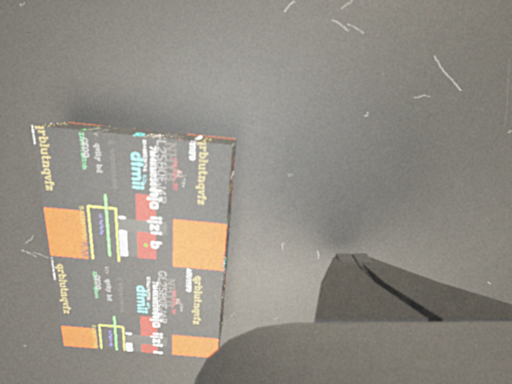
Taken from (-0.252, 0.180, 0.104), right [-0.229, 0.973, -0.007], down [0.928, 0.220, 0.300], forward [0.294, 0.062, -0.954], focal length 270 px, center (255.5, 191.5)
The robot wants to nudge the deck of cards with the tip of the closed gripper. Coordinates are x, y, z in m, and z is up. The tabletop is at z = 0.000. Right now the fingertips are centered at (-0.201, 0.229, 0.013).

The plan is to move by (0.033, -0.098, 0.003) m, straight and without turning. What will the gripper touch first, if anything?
The deck of cards

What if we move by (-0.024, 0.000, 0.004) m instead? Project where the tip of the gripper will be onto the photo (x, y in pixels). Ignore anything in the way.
(375, 219)

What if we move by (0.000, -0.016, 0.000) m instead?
(309, 261)

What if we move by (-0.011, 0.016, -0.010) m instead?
(387, 241)

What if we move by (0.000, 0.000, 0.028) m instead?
(380, 325)

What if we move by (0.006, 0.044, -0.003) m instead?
(441, 300)

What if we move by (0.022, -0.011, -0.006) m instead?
(303, 300)
